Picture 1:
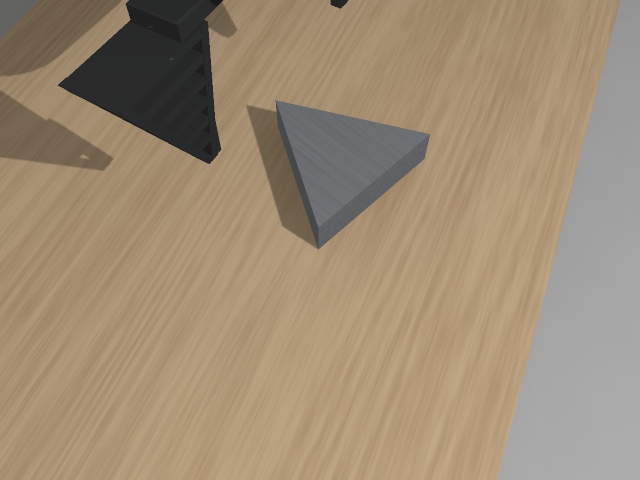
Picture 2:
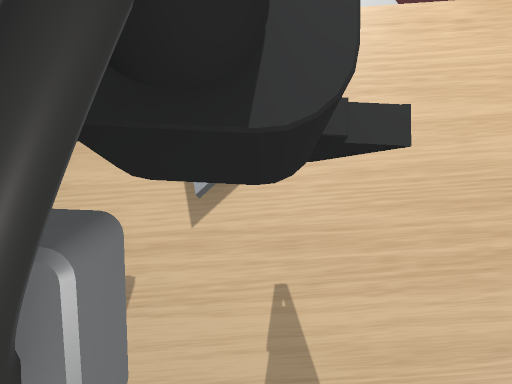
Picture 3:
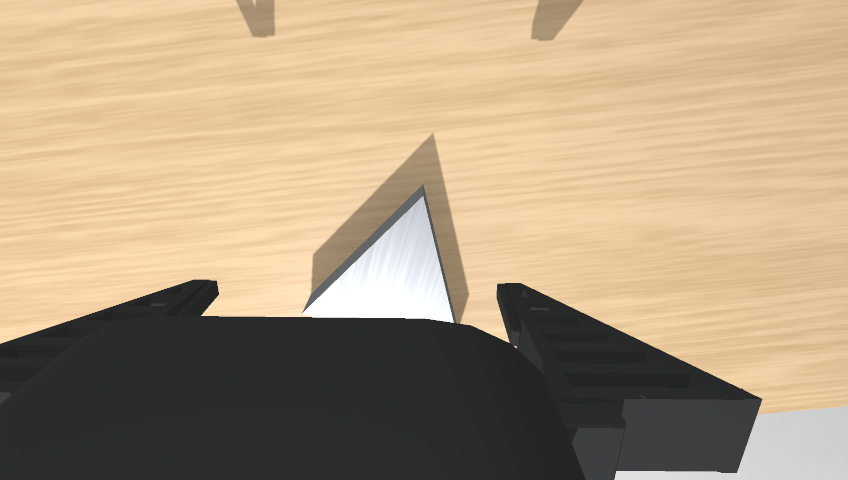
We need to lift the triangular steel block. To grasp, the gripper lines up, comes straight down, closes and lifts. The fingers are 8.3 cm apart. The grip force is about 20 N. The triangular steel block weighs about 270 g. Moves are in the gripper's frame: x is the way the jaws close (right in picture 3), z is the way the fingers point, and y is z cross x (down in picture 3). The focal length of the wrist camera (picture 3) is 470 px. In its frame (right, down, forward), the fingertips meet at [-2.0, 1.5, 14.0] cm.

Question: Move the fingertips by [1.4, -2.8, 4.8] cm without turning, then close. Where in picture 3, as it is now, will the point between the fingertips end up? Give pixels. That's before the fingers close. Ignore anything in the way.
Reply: [408, 162]

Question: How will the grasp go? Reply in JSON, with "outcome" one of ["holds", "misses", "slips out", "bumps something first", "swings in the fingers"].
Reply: {"outcome": "misses"}
